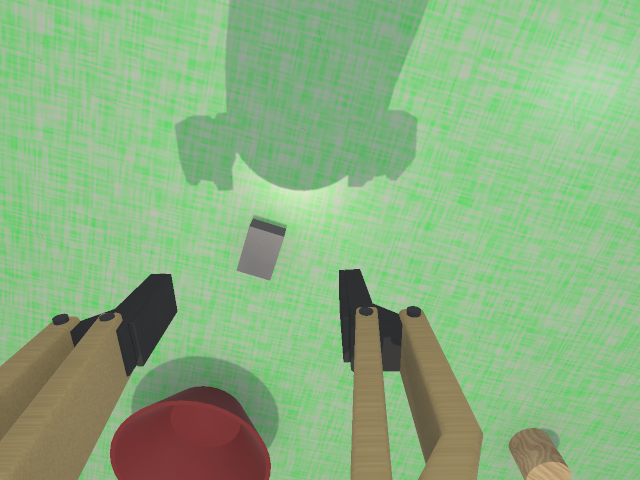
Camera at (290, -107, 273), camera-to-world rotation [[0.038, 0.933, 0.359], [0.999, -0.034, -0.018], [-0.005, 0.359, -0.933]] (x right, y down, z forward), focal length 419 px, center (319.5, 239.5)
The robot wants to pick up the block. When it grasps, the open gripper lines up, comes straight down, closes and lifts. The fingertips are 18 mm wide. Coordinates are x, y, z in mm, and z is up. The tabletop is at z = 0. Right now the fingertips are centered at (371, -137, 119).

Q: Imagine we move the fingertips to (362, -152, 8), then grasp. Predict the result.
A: The fingers miss it, and close on air.
